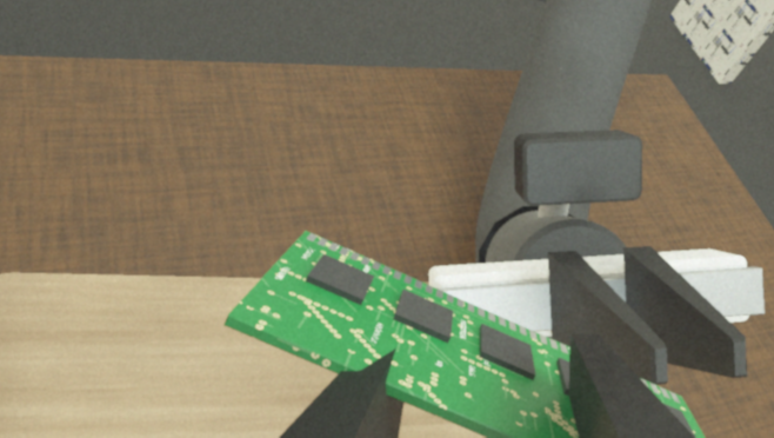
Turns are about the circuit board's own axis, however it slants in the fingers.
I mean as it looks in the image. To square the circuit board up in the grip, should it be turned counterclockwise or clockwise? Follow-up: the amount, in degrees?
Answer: counterclockwise, 25°
